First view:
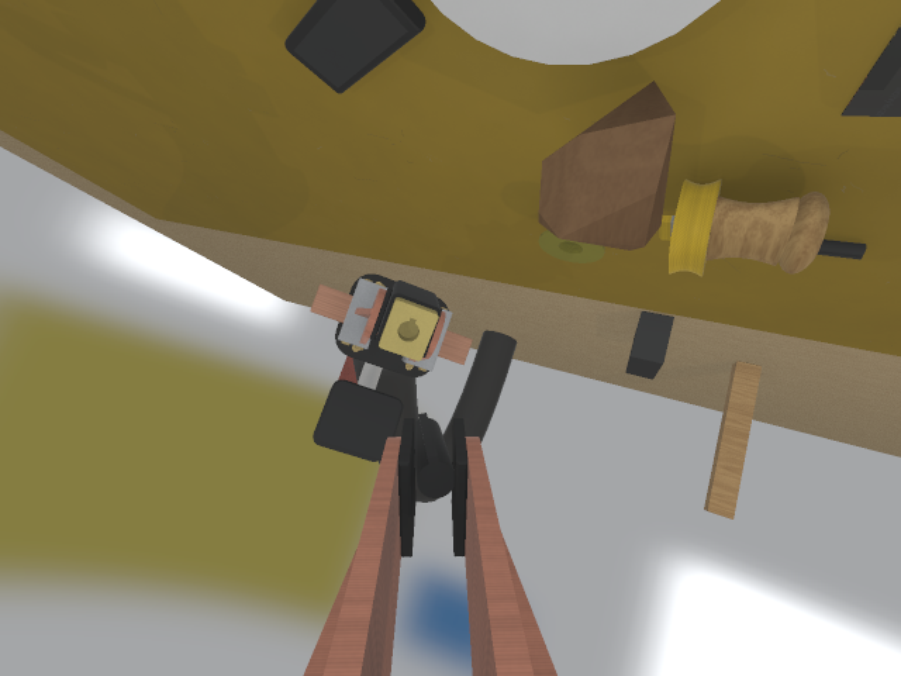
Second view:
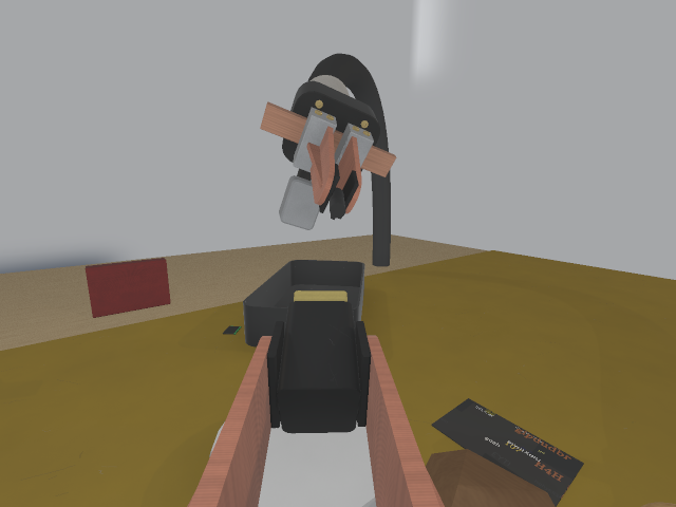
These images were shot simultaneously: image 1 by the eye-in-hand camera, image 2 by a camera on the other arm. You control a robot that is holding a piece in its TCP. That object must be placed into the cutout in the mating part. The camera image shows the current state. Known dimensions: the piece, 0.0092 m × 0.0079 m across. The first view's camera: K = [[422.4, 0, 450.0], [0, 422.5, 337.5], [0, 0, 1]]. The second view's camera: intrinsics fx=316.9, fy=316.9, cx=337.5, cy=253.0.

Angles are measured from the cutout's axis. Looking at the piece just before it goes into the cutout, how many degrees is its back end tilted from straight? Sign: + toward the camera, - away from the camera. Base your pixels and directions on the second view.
-8°

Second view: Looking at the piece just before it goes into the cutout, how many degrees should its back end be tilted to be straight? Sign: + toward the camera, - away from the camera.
+8°

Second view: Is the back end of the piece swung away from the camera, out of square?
Yes

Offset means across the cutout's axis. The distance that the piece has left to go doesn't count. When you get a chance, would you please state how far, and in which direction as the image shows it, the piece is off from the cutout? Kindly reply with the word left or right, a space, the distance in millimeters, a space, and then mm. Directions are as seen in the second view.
right 8 mm

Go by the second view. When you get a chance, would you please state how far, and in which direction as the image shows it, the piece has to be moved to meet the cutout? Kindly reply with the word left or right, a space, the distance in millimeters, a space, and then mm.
left 8 mm

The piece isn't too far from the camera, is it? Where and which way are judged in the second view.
No, it isn't.

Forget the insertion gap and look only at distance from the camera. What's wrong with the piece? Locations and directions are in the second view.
Too close to the camera.
